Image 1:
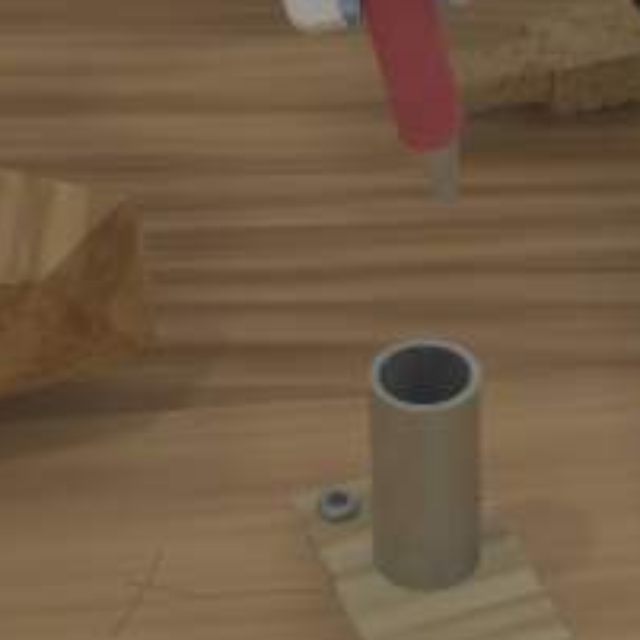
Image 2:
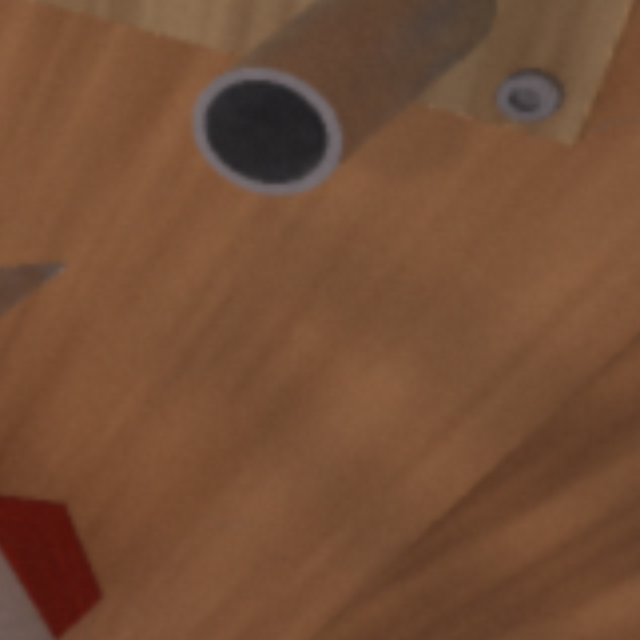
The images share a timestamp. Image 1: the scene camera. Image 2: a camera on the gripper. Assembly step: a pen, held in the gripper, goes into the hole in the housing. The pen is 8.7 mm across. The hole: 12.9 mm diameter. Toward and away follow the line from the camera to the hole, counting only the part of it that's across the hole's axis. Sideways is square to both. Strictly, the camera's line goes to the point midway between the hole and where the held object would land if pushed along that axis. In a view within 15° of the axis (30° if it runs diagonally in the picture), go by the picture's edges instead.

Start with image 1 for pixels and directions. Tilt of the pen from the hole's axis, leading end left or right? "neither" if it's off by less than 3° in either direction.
Right

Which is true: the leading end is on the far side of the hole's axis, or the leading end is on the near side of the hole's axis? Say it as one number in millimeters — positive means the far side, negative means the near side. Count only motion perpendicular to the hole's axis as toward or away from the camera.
-3

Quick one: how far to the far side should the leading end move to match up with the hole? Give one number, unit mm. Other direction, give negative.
3

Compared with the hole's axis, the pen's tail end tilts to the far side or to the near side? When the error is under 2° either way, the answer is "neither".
Near side

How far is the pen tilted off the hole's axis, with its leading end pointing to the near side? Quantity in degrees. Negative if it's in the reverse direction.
-11
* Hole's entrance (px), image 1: (425, 374)
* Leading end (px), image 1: (454, 217)
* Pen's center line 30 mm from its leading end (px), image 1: (412, 56)
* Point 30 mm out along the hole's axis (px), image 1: (423, 199)
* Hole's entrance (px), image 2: (263, 132)
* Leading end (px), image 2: (61, 264)
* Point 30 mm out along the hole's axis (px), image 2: (105, 264)
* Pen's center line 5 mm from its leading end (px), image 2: (30, 276)
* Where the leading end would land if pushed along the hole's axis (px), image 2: (216, 138)
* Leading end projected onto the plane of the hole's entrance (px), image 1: (454, 390)

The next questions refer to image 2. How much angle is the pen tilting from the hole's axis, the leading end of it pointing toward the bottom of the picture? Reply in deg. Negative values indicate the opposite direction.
12

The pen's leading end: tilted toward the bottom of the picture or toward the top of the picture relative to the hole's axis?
Down
